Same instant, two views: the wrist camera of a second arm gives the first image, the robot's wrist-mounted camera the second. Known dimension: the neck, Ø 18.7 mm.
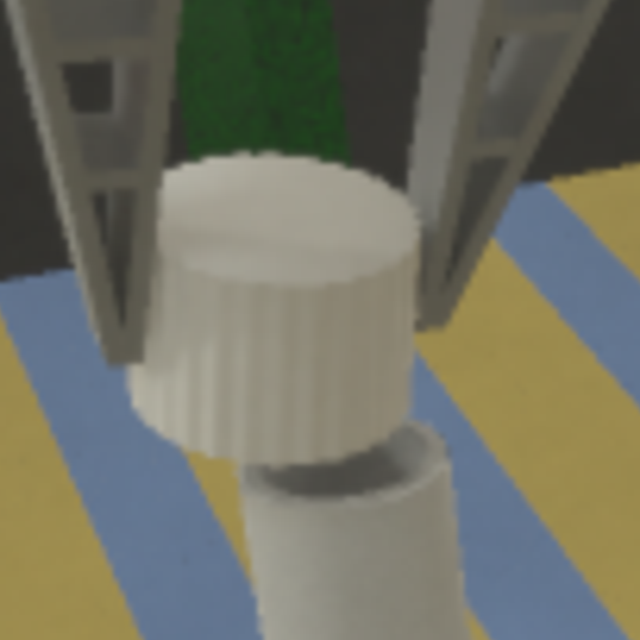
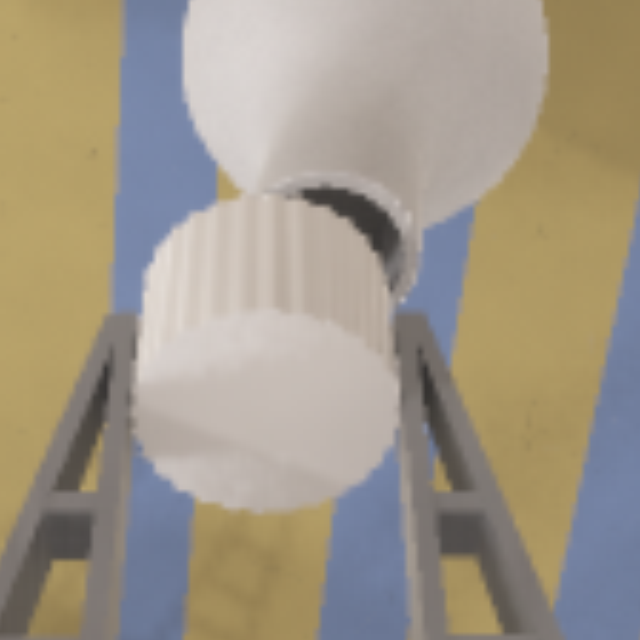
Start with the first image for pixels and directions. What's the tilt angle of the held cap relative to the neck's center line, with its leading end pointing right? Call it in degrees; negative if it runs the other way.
-9

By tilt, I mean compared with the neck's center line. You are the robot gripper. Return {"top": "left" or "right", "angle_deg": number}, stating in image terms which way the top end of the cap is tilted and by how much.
{"top": "right", "angle_deg": 9}

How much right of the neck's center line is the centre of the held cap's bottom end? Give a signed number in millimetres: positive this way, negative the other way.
-5

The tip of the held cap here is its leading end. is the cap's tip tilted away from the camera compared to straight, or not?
yes

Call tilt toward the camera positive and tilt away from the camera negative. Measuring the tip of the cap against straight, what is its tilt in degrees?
-5°

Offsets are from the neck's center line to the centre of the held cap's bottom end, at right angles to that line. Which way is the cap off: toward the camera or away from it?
Toward the camera, 2 mm.

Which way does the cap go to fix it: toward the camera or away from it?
Away from the camera, 2 mm.
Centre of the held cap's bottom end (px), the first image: (271,393)
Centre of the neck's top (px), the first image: (342,456)
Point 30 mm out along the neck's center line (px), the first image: (299,140)
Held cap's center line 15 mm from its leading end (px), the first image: (277,239)
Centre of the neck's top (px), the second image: (329,253)
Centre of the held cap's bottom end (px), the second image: (266,294)
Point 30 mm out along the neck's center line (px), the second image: (299,429)
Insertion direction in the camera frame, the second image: [0.11, -0.38, 0.92]
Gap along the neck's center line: 8 mm
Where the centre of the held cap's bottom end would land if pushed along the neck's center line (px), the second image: (275,254)
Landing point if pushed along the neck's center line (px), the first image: (283,474)

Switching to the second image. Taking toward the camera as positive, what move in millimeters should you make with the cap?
1 mm

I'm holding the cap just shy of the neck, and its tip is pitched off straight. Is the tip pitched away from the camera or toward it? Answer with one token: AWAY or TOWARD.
TOWARD

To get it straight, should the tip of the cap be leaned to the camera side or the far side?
Lean it 6° to the far side.
